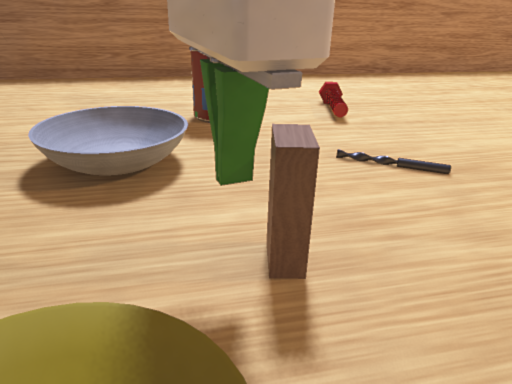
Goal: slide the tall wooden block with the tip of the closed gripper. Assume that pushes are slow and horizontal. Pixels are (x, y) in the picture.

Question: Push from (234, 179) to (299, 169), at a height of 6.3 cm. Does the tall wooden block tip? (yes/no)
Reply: yes
